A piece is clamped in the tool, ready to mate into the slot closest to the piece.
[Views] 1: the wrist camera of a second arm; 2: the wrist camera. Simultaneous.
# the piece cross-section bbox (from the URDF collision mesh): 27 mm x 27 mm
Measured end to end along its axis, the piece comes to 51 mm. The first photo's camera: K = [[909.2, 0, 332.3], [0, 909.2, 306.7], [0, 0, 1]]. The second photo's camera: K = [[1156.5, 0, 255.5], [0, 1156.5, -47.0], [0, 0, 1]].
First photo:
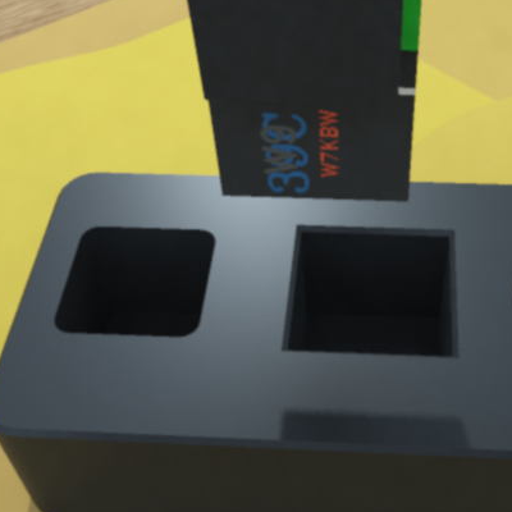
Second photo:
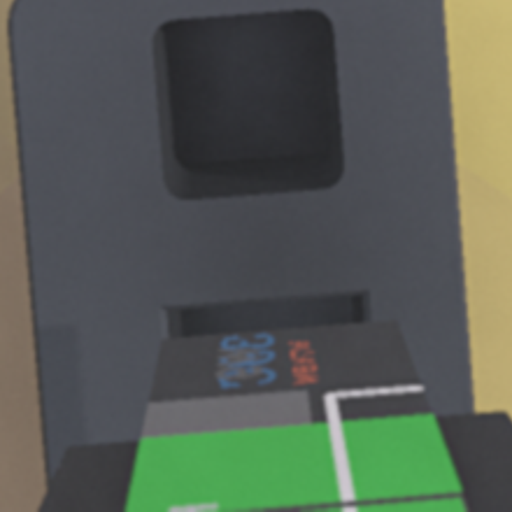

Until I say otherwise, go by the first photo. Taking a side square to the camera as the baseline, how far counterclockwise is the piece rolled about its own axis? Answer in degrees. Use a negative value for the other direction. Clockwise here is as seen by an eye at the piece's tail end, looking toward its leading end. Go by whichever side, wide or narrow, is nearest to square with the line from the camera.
-5

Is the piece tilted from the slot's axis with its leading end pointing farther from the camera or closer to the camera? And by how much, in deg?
0 deg

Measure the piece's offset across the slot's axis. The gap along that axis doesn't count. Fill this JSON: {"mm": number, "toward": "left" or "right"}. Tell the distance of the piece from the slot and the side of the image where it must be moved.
{"mm": 8.5, "toward": "right"}

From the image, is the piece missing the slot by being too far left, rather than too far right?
Yes

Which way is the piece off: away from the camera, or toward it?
away

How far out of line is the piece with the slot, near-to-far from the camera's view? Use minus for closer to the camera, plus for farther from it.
+2.3 mm
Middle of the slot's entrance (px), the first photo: [372, 287]
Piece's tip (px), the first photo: [321, 142]
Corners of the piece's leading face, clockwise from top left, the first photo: [250, 89], [403, 93], [401, 201], [230, 196]
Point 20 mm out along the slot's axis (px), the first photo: [374, 207]
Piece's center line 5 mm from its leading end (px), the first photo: [320, 116]
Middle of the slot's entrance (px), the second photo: [272, 402]
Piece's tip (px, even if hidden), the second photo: [288, 442]
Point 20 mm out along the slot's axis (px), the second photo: [275, 467]
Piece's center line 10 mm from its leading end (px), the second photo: [291, 484]
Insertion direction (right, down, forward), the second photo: [-0.01, -0.02, 1.00]
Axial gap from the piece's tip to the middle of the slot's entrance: 32.0 mm
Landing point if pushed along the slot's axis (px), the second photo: [280, 342]
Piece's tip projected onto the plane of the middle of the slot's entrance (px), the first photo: [325, 278]

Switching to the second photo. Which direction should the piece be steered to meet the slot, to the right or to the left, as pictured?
It should be steered to the left.

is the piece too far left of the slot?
no
